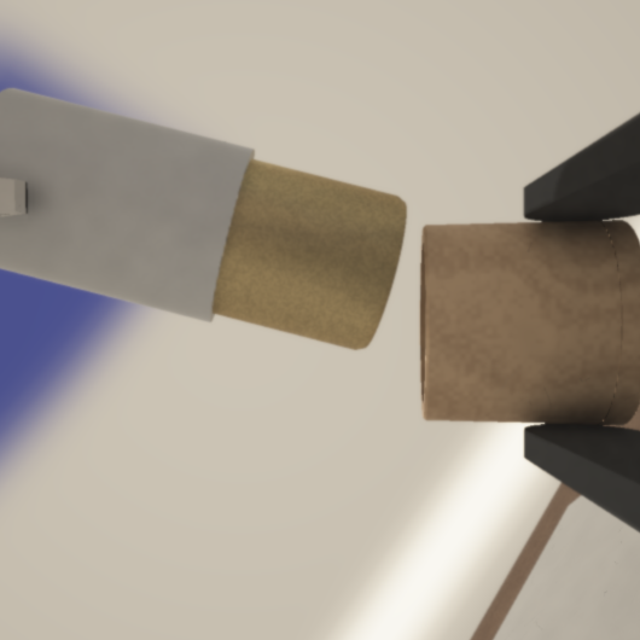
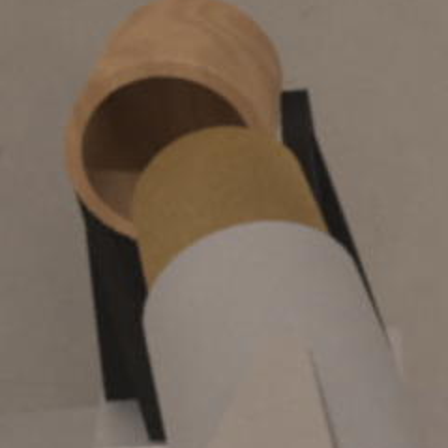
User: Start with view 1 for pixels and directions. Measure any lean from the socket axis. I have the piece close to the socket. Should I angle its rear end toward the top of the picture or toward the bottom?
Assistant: Bottom
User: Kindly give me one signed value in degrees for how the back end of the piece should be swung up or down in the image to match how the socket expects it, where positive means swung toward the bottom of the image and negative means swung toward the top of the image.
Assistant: +15°
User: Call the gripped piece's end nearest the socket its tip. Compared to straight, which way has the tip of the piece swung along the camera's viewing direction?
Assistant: Away from the camera
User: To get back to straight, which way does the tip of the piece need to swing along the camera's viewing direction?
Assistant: Toward the camera
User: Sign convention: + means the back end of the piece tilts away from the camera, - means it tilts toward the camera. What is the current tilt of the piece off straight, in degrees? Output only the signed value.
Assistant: -10
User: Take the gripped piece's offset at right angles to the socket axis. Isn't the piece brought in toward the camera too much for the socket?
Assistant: Yes
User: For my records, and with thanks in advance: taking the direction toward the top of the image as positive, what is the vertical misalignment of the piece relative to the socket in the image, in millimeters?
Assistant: +8 mm
